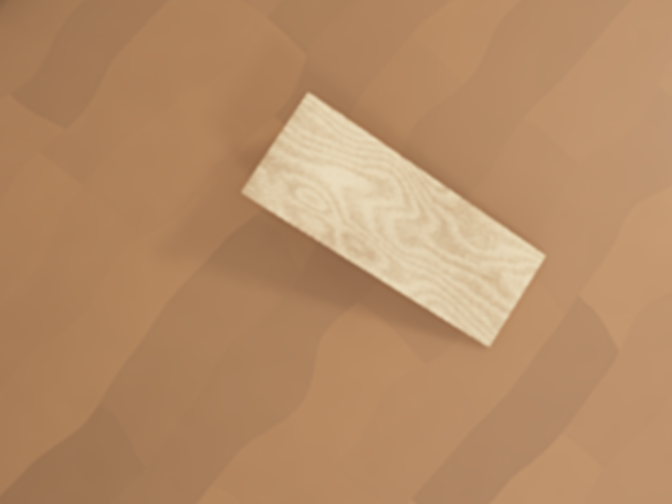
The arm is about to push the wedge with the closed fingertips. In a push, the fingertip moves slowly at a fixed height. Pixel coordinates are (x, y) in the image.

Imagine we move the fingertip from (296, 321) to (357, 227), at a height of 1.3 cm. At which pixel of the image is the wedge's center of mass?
(371, 207)

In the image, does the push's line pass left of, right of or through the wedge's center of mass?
Through it

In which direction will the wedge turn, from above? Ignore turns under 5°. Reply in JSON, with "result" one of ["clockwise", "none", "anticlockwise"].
{"result": "none"}
